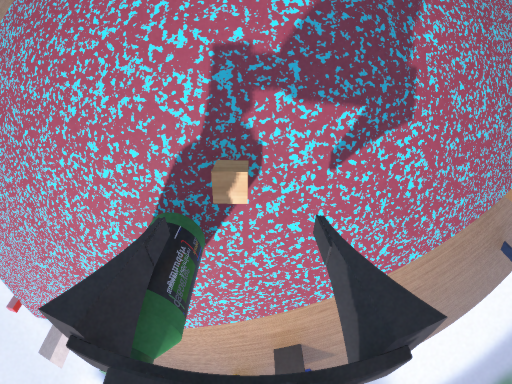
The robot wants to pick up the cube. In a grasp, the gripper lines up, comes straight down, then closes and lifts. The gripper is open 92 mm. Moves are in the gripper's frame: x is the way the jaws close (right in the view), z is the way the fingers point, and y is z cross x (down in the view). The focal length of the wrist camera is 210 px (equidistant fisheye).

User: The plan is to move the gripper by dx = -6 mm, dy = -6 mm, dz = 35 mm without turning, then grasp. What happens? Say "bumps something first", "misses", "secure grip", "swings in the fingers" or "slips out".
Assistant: secure grip

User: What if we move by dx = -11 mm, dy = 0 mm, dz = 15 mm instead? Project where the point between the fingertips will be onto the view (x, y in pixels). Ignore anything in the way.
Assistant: (224, 213)

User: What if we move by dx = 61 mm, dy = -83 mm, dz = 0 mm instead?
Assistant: (354, 83)

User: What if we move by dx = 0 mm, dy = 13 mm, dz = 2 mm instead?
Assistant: (240, 241)

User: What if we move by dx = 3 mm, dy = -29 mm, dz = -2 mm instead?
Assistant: (241, 183)
